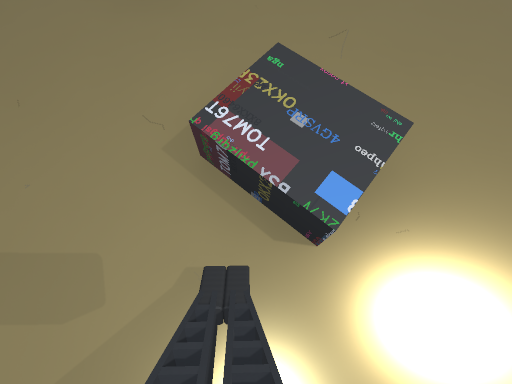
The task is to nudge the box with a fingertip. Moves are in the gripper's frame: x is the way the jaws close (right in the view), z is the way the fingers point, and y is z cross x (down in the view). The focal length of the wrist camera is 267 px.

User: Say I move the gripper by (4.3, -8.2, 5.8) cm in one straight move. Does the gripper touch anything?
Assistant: Yes

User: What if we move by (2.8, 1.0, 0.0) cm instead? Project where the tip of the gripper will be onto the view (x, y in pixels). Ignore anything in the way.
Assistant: (287, 287)

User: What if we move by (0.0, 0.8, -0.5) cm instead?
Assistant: (227, 294)

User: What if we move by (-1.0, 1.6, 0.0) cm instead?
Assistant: (207, 298)
